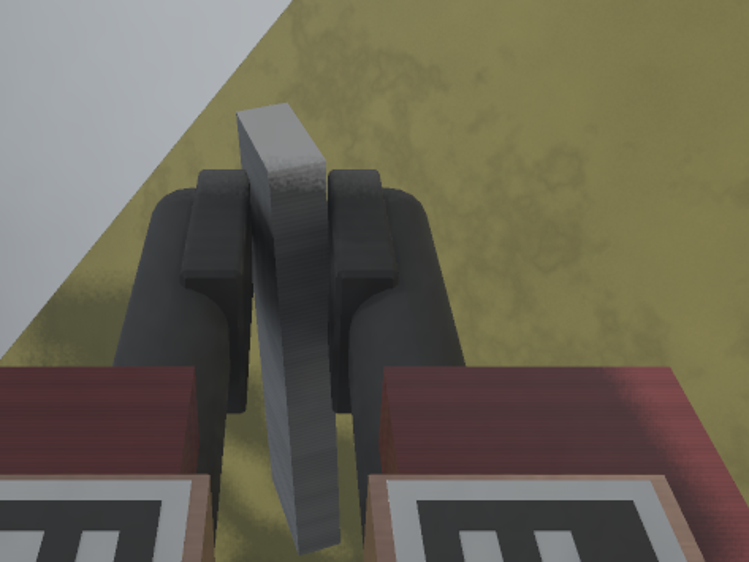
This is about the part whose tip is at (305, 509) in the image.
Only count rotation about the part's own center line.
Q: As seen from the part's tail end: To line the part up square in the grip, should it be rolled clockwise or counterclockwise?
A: Clockwise
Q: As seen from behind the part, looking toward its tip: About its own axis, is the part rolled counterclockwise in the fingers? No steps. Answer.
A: Yes
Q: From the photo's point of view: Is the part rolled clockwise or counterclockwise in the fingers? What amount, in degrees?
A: Counterclockwise, 16 deg
